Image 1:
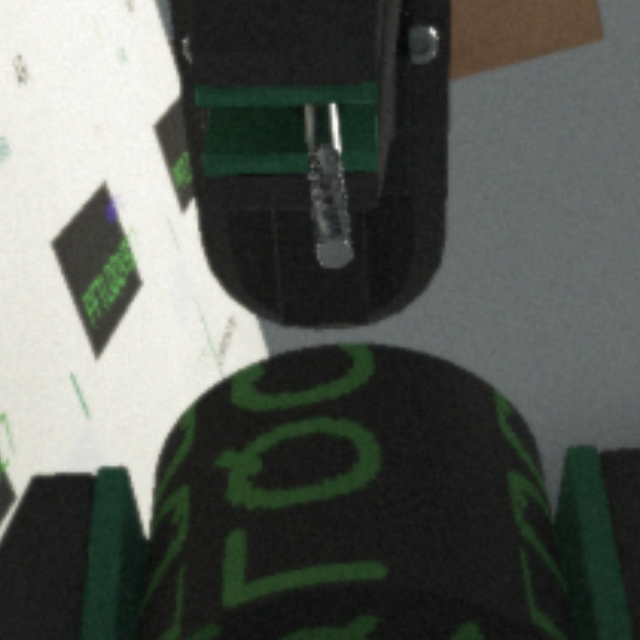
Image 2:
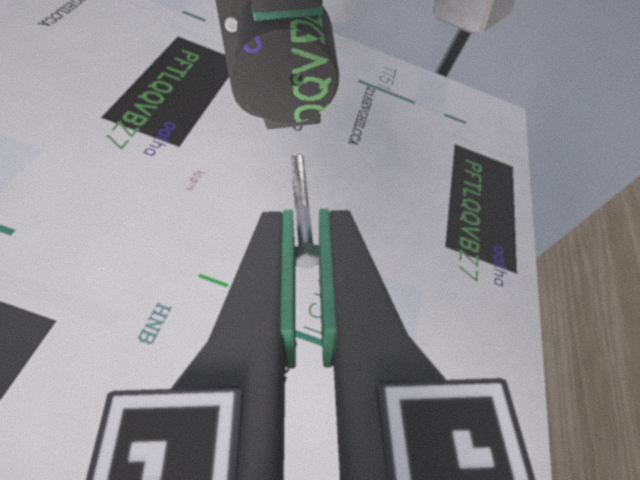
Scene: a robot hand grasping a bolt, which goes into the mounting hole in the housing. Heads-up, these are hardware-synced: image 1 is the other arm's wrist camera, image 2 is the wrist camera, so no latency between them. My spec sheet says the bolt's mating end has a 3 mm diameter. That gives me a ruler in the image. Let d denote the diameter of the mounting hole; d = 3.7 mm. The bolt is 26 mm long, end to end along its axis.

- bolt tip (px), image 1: (334, 254)
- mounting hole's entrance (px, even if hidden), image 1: (361, 462)
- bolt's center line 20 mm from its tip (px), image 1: (321, 120)
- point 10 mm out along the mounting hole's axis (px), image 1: (356, 367)
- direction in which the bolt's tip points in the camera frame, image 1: [0.09, 0.76, -0.64]
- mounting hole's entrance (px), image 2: (296, 79)
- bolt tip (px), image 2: (297, 157)
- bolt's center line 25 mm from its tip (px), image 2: (307, 258)
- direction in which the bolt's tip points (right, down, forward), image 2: [-0.10, -0.84, 0.54]
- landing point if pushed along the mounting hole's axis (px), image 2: (293, 84)
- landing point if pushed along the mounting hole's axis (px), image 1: (343, 472)
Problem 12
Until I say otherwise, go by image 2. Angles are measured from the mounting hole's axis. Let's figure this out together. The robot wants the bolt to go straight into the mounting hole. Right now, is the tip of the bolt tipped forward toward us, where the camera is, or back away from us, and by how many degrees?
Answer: Forward toward us, 2 degrees.
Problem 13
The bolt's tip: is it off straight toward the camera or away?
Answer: Toward, by 2°.
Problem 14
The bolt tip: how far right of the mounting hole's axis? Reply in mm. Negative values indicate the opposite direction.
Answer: -1
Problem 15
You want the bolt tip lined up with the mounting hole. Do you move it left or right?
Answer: right
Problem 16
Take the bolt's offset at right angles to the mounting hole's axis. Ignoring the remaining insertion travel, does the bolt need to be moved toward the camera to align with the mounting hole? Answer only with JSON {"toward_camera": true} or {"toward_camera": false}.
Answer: {"toward_camera": true}
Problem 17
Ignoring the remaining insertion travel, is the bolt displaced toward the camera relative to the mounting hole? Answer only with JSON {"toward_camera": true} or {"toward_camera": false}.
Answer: {"toward_camera": false}
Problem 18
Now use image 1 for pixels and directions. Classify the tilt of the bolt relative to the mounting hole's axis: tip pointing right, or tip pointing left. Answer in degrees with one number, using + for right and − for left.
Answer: 2
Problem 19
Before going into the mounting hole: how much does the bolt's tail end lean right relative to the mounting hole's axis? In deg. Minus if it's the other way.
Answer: -2
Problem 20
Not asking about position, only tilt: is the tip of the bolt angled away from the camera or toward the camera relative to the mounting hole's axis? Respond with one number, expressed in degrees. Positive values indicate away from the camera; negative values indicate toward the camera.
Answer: 2
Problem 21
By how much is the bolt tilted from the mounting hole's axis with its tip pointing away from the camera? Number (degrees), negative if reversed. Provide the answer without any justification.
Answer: 2
